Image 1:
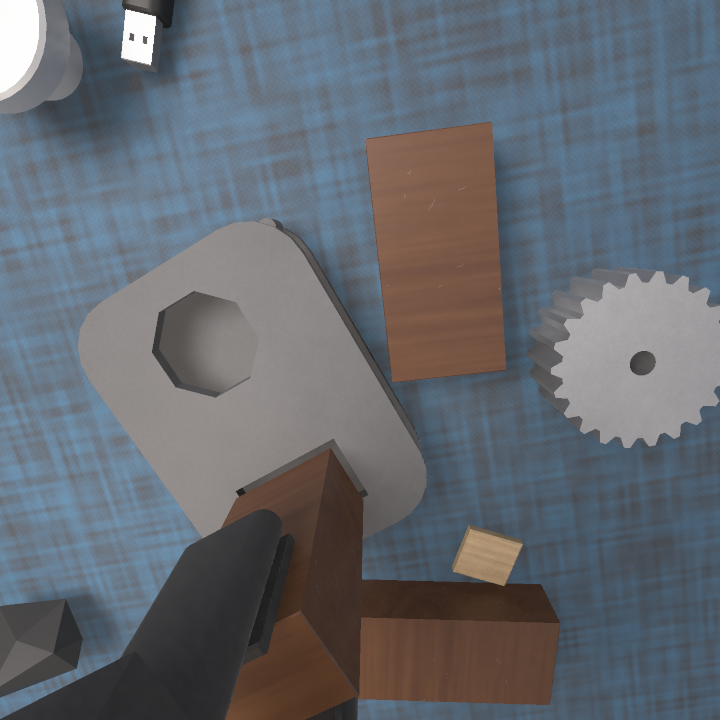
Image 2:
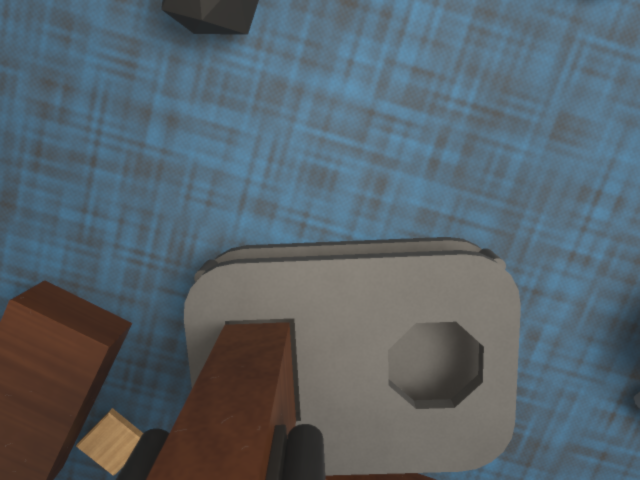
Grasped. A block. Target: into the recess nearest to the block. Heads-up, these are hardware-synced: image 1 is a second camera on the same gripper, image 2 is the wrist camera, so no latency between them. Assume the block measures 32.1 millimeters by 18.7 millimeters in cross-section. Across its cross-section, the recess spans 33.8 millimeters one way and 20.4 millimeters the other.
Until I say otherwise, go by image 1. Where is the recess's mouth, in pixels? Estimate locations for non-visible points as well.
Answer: [301, 493]
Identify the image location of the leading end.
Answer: [299, 498]
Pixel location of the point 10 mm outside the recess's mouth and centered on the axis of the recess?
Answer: [297, 510]
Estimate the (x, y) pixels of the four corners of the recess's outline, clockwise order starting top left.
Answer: [235, 491], [333, 438], [368, 494], [272, 544]
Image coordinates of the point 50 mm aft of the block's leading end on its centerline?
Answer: [265, 625]
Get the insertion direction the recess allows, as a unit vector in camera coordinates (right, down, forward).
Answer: [0.02, -0.23, 0.97]
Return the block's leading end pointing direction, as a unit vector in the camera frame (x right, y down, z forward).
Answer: [0.02, -0.23, 0.97]
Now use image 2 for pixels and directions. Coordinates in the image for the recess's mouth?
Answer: [263, 372]
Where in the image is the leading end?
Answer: [261, 373]
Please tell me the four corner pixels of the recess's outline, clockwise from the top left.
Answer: [224, 320], [294, 318], [300, 421], [234, 423]
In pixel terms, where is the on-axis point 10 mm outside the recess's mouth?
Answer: [259, 389]
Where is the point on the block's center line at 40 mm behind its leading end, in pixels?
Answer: [236, 465]
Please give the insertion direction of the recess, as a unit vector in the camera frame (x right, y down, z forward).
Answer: [0.02, -0.23, 0.97]
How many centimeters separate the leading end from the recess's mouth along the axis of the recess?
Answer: 0.20 cm
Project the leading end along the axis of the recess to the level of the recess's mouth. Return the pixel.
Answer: [262, 370]
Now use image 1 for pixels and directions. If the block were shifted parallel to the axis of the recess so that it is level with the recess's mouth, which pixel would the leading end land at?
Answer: [300, 495]
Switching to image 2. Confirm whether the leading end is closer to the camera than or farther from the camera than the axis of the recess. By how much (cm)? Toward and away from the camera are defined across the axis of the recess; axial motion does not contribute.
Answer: Closer, 0.05 cm
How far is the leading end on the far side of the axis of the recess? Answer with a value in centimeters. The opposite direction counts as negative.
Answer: -0.05
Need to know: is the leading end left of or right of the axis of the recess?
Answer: Left
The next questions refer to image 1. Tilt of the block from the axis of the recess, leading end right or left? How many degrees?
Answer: 0°
